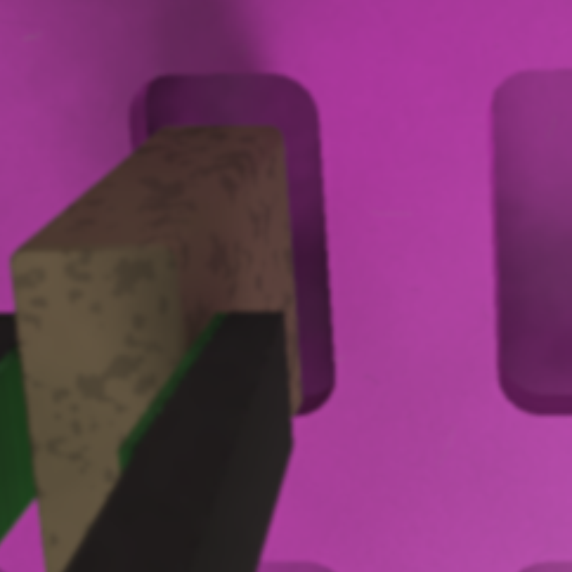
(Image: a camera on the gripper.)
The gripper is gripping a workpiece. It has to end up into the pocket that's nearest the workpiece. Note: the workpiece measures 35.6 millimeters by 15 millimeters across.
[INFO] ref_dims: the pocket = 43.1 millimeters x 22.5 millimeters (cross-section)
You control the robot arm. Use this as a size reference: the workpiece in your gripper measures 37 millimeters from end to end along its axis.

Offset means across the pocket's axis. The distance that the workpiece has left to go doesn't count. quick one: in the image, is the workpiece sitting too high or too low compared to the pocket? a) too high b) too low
b
